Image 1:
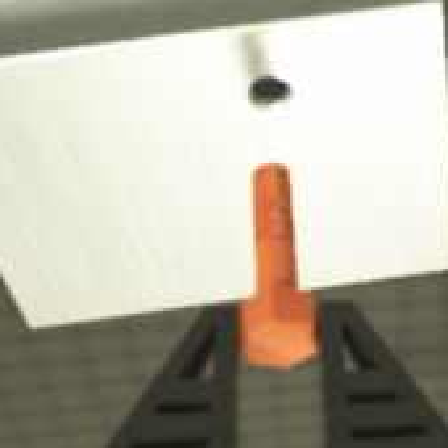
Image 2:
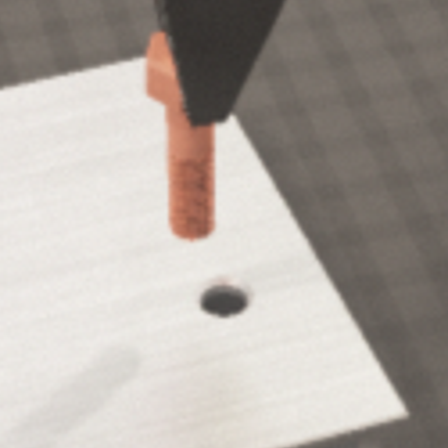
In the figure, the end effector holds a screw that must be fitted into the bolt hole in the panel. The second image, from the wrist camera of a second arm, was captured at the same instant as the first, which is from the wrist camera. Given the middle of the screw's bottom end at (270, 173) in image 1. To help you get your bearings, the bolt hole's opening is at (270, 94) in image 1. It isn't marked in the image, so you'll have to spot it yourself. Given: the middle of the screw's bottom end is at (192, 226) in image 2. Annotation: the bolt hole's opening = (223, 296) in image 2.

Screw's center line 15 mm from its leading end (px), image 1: (275, 261)
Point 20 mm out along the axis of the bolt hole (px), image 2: (221, 174)
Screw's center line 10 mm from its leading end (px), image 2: (191, 164)
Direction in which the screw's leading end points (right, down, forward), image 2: [0.04, 0.76, 0.65]
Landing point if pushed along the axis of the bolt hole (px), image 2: (194, 299)
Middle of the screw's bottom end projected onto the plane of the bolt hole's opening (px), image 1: (269, 111)
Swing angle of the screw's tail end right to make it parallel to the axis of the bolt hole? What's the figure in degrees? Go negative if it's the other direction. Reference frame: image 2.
0
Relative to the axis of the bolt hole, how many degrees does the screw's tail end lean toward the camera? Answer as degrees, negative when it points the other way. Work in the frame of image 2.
1
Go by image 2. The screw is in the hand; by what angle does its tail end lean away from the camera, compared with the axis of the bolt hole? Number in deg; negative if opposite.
-1
